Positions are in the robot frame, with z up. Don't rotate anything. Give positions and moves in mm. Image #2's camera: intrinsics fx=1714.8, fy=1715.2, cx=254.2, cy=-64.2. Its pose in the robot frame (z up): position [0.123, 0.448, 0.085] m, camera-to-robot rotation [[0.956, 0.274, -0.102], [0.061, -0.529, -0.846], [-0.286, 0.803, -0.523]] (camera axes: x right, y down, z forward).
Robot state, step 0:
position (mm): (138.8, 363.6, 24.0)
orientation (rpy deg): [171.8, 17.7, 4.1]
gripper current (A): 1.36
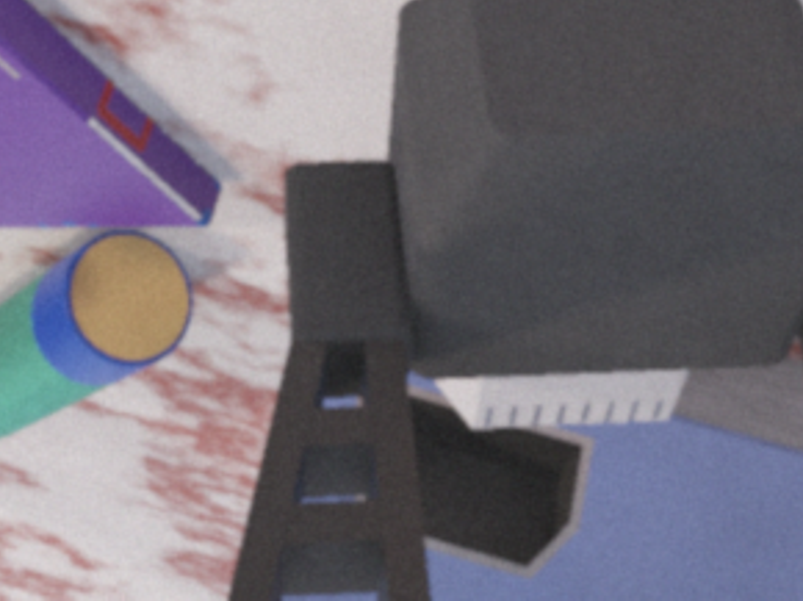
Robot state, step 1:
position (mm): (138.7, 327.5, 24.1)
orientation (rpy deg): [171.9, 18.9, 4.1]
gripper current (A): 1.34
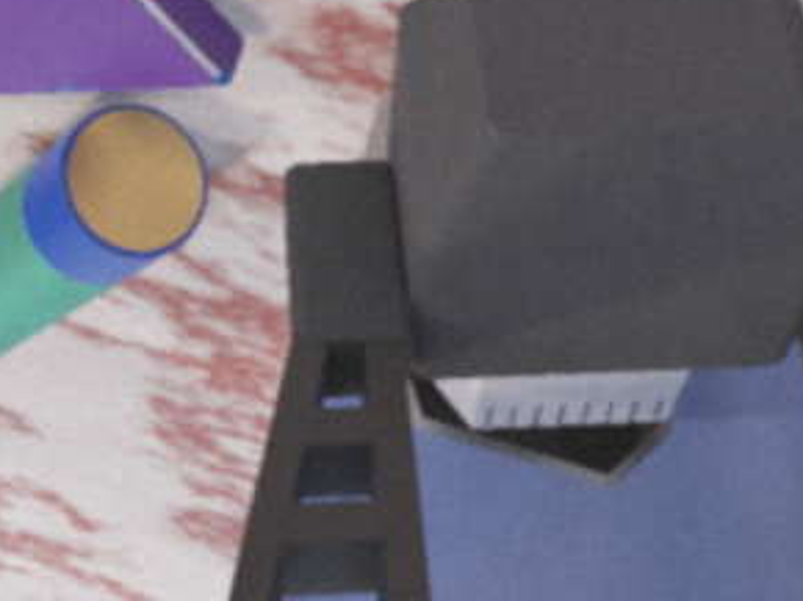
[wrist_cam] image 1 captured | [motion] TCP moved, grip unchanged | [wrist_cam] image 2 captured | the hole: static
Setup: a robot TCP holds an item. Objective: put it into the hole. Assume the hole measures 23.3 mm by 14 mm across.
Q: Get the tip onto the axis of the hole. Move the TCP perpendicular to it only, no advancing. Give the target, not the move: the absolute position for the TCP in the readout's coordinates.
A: (137.4, 327.5, 24.9)
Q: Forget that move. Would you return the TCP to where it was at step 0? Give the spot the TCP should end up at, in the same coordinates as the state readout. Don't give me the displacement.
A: (138.8, 363.6, 24.0)
